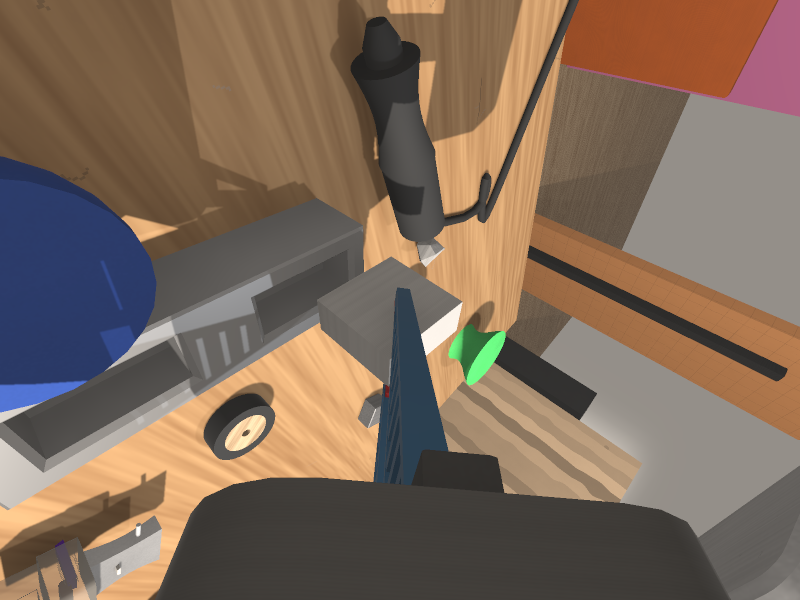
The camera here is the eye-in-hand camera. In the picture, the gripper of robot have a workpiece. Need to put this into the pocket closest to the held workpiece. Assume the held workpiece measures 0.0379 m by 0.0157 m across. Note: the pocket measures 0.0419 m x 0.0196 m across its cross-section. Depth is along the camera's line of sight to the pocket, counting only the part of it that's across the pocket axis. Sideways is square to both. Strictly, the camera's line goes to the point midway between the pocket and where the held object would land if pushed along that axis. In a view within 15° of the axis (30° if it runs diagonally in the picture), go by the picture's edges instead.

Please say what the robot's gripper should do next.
Move the workpiece 11.8 mm toward the bottom of the picture and 9.5 mm nearer to the camera. Then guide it straight in.
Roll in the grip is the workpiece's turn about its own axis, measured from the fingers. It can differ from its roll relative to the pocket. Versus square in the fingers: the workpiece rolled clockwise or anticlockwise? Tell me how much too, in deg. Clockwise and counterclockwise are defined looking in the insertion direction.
anticlockwise, 8°
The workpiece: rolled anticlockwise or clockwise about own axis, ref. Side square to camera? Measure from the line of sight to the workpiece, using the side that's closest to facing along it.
clockwise
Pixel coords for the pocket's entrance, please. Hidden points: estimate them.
(310, 293)
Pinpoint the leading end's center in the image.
(357, 291)
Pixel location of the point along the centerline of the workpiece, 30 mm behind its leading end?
(412, 332)
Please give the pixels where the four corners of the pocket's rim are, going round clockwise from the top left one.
(257, 299), (350, 252), (352, 289), (267, 338)
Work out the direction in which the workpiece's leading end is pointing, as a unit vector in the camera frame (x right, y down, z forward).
[-0.72, -0.50, 0.48]
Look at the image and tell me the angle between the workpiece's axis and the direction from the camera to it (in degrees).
56°
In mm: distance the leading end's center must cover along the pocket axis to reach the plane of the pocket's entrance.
10.2 mm
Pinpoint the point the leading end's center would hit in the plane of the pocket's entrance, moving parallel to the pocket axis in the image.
(340, 279)
